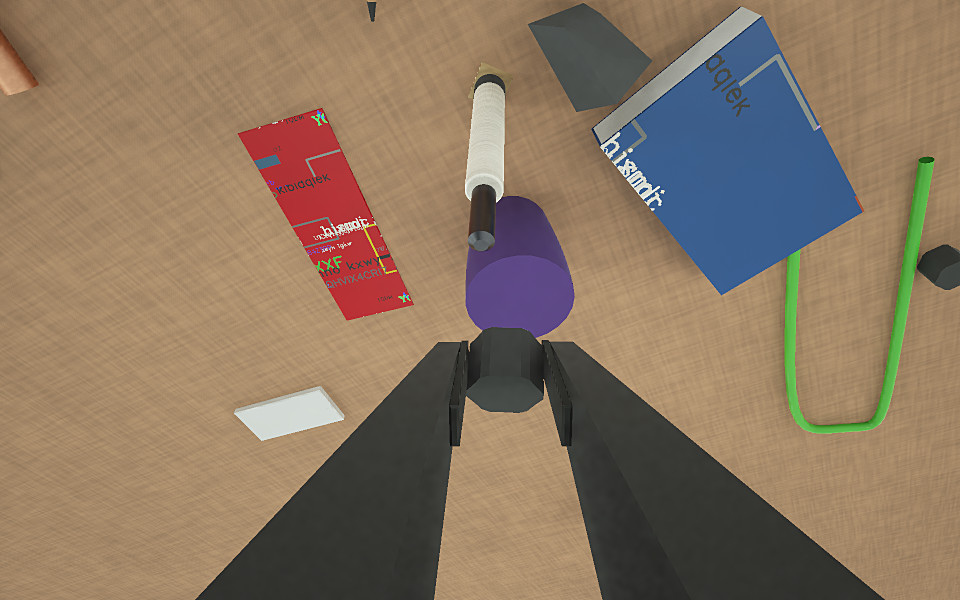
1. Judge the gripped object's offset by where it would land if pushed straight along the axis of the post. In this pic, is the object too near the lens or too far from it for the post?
Too far

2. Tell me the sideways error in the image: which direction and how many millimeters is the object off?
Right, 7.5 mm

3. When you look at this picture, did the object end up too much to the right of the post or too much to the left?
right

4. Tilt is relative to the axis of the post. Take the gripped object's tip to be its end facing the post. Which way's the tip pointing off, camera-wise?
Toward the camera.

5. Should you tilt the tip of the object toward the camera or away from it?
away
